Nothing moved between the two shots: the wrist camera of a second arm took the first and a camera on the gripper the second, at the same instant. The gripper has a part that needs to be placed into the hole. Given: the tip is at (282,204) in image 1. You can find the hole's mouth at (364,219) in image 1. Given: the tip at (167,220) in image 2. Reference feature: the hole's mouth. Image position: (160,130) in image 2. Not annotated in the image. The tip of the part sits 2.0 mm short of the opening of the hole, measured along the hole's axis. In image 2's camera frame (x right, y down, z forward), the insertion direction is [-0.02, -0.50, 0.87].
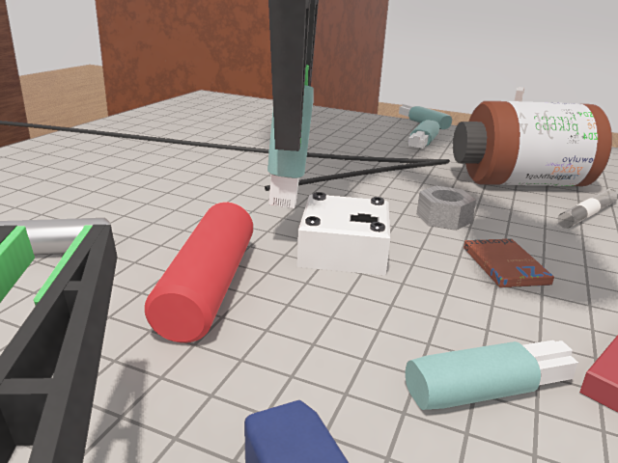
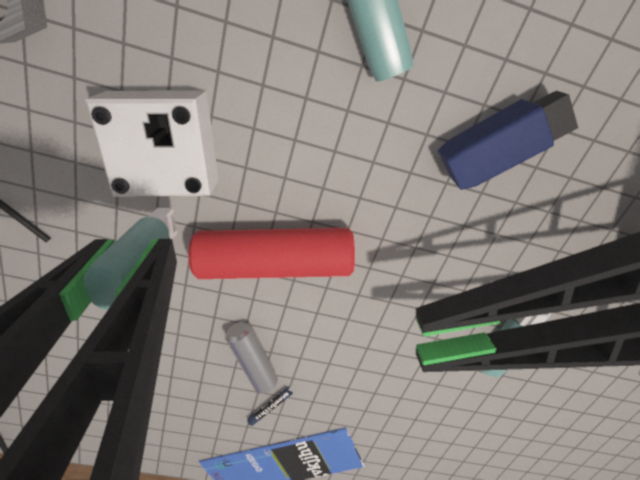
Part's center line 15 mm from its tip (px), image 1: (285,173)
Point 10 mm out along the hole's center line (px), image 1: (366,198)
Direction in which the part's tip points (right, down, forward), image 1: [-0.12, 0.91, 0.40]
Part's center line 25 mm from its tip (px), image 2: (143,247)
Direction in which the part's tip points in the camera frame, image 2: [0.01, -0.44, 0.90]
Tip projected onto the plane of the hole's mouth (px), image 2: (169,218)
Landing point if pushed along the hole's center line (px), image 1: (282,208)
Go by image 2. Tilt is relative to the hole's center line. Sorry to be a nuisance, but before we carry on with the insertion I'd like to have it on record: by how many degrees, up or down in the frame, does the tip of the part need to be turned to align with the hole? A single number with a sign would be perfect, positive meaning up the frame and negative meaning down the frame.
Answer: +4°
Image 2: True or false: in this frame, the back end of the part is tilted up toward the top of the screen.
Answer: True
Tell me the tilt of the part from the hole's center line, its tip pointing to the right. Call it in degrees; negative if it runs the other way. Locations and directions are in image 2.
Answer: 2
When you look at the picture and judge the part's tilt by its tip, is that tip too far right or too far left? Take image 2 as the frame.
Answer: The tip is too far right.
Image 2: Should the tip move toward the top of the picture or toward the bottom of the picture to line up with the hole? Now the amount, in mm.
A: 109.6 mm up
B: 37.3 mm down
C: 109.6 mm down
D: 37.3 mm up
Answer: D
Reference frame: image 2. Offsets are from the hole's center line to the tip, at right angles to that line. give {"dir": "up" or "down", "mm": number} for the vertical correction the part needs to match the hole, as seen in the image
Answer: {"dir": "up", "mm": 37.3}
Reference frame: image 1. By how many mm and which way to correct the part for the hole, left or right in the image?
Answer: 37.0 mm right
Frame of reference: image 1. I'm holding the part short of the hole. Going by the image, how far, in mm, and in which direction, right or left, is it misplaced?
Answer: 37.0 mm, left
